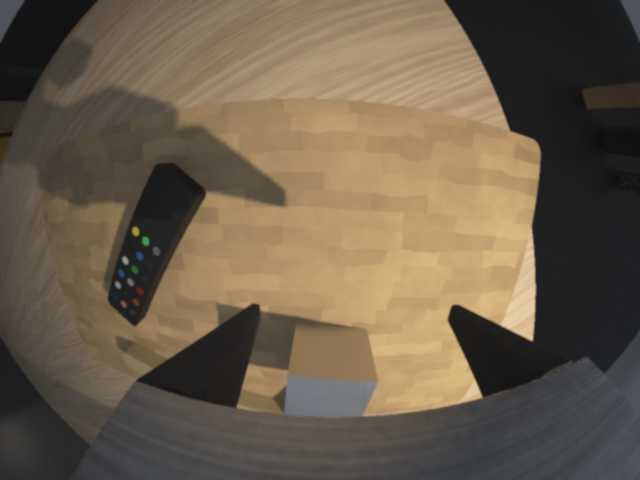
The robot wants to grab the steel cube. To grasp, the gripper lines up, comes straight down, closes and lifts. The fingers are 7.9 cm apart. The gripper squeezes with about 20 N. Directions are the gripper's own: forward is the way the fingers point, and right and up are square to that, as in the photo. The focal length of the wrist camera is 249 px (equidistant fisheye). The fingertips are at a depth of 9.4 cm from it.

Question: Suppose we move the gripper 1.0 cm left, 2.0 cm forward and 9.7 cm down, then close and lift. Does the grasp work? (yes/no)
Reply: no

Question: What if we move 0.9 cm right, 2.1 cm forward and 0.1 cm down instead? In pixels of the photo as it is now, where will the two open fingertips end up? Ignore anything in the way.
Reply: (289, 290) and (446, 291)

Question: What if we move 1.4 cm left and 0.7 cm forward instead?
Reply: (233, 300) and (414, 305)
